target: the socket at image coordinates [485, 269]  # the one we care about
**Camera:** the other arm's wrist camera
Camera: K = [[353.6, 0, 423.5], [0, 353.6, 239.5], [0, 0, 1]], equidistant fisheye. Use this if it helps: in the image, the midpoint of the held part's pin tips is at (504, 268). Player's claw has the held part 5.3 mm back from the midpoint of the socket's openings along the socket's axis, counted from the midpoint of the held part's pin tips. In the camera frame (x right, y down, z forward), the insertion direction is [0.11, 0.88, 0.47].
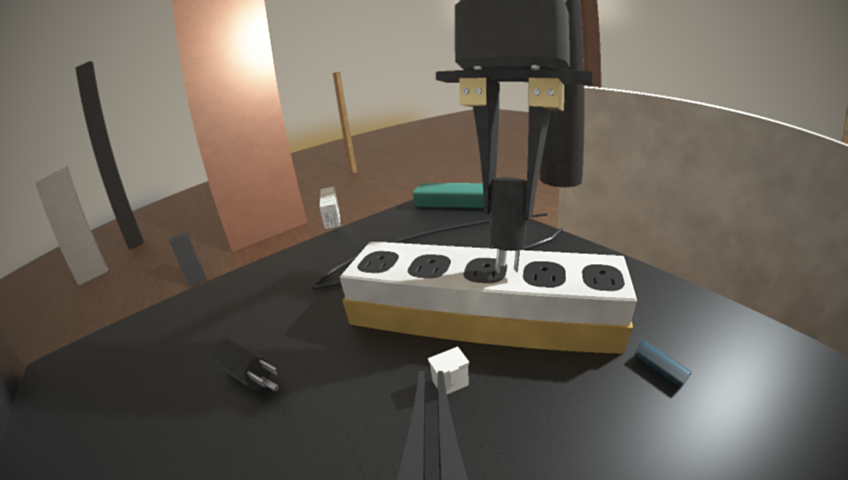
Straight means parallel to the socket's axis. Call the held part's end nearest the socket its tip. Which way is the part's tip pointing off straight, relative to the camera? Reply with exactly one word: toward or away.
toward

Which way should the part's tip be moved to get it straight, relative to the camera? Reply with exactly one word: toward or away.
away

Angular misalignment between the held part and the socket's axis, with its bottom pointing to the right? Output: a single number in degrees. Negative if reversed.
-4

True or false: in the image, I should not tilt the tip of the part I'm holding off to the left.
True

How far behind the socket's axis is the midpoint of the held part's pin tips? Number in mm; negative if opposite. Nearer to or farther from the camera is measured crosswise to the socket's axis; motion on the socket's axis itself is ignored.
-6.6

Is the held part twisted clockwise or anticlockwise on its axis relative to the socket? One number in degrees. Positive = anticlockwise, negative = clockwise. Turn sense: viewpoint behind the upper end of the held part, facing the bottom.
20

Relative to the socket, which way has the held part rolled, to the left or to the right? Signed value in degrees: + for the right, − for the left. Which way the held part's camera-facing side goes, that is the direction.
20
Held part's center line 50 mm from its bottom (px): (509, 195)
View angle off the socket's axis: 57°
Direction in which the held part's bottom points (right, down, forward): [0.00, 0.95, 0.32]
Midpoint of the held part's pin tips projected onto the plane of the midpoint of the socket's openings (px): (504, 274)
